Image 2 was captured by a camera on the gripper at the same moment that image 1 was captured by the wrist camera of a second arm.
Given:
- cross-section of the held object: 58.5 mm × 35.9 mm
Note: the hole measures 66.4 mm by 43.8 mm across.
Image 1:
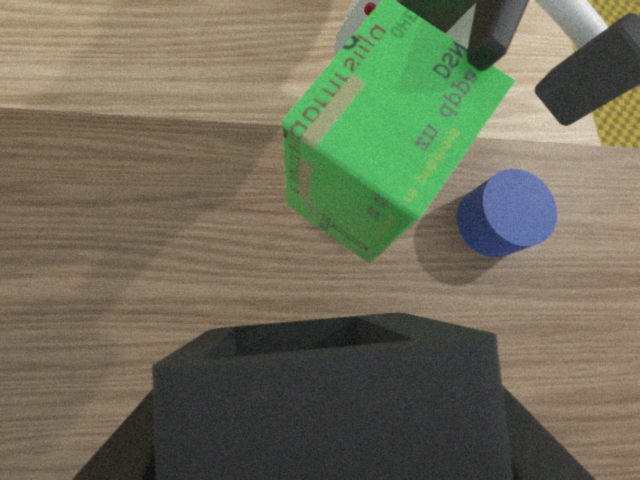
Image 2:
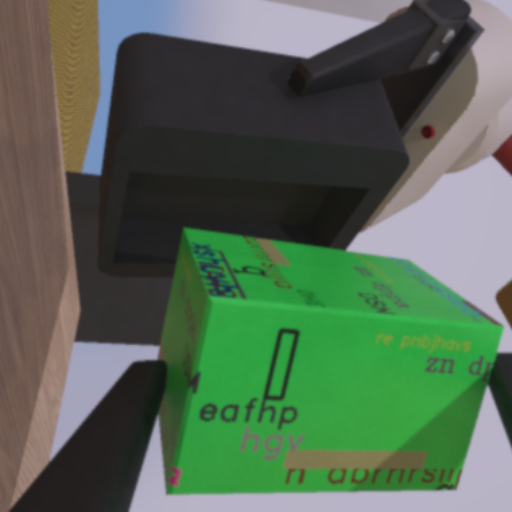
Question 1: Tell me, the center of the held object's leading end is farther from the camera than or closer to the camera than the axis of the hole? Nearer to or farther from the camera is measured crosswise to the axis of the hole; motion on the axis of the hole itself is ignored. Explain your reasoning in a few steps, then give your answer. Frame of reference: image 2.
Image 2: leading end at (287, 312), hole at (239, 226)
Image 1: leading end at (335, 210), hole at (301, 331)
Let g be the gap along the axis, d the offset away from image 2's camera, and s the offset to the right in image 2
s ≈ 9.1 mm
In image 2 it looks 22.9 mm out along the axis: 0.84 g + 0.54 d - 0.02 s = 22.9
In image 1 it looks 11.7 mm across the axis (right is positive): -0.92 d + 0.4 s = 11.7
Solving: g = 33.1 mm, d = -8.8 mm
Answer: Closer

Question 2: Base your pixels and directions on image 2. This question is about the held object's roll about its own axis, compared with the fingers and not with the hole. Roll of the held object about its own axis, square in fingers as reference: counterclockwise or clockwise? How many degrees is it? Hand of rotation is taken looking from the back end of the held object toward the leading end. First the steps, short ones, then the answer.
Across its leading end, its midline runs from (171, 301) to (388, 322)
Square in the fingers, that would run from (169, 331) to (391, 295)
So it's rolled about 15° clockwise
Answer: Clockwise, 15°

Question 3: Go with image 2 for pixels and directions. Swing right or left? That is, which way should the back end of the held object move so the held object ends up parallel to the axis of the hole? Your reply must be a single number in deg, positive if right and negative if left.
-10

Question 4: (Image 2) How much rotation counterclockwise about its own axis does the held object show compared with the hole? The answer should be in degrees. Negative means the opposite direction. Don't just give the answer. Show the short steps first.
Across its leading end, its midline runs from (171, 301) to (388, 322)
Matched to the hole, that would run from (170, 309) to (389, 315)
So it's rolled about 4° clockwise
Answer: -4

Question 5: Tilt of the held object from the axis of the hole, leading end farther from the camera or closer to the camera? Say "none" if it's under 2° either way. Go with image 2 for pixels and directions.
Farther
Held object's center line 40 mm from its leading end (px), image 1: (412, 106)
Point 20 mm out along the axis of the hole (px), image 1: (296, 260)
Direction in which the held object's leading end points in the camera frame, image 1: [-0.59, 0.78, -0.21]
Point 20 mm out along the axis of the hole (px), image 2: (247, 287)
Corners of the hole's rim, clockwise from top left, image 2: (129, 172), (370, 188), (316, 264), (112, 263)
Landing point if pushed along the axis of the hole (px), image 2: (267, 204)
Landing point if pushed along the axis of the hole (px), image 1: (344, 330)

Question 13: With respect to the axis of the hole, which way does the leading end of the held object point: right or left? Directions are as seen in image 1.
Left

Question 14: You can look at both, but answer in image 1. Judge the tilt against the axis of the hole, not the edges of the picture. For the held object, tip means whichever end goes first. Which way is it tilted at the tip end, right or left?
left
